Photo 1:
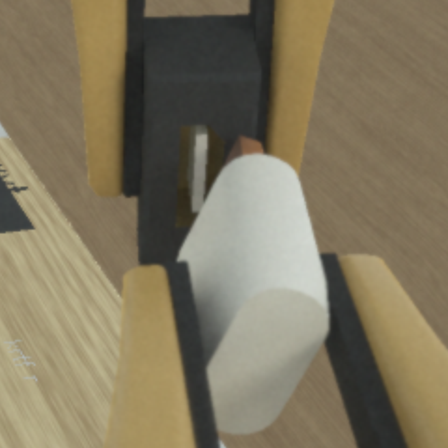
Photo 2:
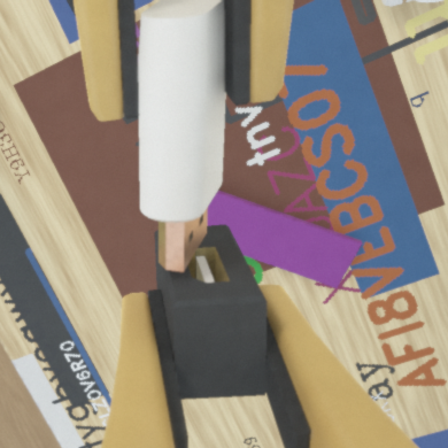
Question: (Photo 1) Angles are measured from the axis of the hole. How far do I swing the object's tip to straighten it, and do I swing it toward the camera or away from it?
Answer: 7°, toward the camera
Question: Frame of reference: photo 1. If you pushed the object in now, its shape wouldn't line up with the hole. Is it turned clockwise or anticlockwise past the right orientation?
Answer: It's turned clockwise past it.
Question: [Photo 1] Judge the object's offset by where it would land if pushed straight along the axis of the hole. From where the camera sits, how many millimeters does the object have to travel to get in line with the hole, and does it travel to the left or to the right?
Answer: 3.5 mm, to the left
